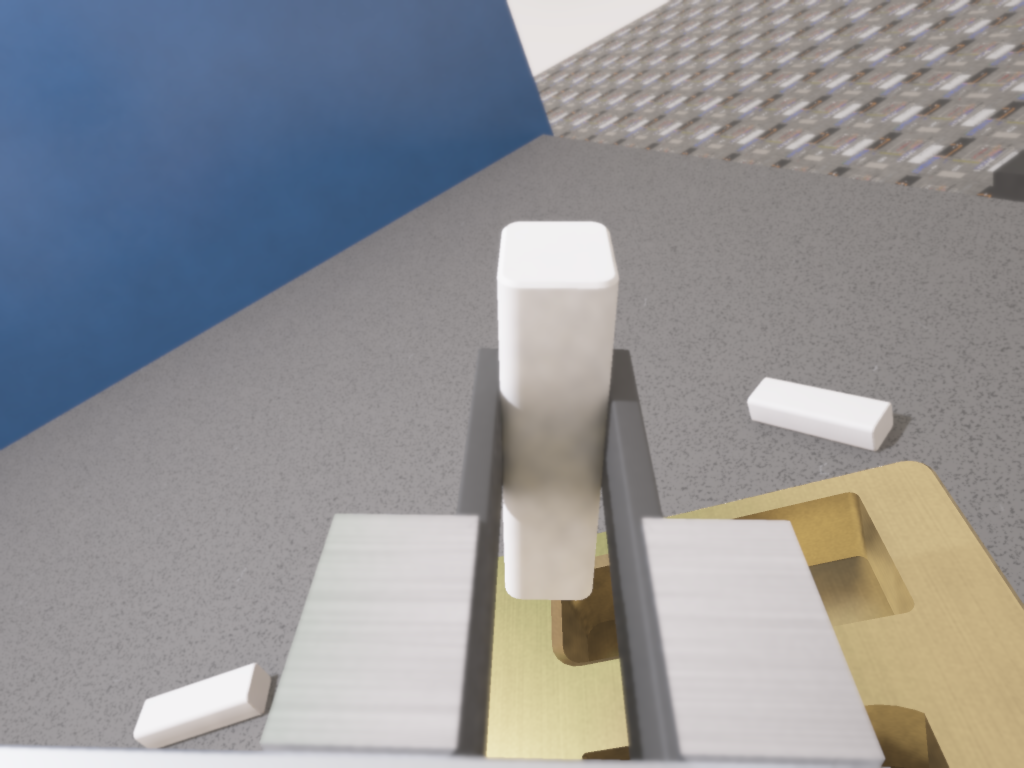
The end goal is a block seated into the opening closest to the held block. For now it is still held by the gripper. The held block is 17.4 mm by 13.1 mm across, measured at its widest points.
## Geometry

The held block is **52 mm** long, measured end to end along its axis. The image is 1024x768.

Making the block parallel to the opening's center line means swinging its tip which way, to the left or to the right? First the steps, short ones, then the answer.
Tip at [548, 556]
50 mm back along its center line: [556, 265]
If it were straight, that would be at [407, 293]
The difference has a component of 143.5 px to the right
At about 8.48 px/mm, that's 143.5 / 8.48 = 16.9 mm
Its top leans asin(16.9 / 50) = 20° that way, so its tip points to the left
Answer: right

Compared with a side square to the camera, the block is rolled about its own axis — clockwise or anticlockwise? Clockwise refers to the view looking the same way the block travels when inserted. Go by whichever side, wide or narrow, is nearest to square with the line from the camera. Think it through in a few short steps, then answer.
Across its tip, its midline runs from [510, 555] to [586, 556]
Square to the camera, that would run from [510, 554] to [586, 557]
So it's rolled about 2° anticlockwise
Answer: anticlockwise

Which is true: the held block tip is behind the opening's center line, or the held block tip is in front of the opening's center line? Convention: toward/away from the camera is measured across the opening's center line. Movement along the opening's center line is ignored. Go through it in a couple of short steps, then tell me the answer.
Tip at [548, 556], opening at [598, 605]
Gap along the axis ≈ 28.3 mm
Pushed straight in, it lands at [601, 654]
Its miss has a component of 44.3 px toward the viewer
Scale that way ≈ 4.6 px/mm
Offset = 44.3 / 4.6 = 9.6 mm
Answer: in front
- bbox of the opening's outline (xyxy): [557, 554, 646, 661]
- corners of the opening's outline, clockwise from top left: [557, 571], [633, 554], [646, 644], [560, 661]
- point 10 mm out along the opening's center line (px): [582, 573]
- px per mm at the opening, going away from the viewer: 4.3
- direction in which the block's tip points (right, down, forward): [0.01, 0.82, 0.57]
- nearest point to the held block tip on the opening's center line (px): [549, 507]
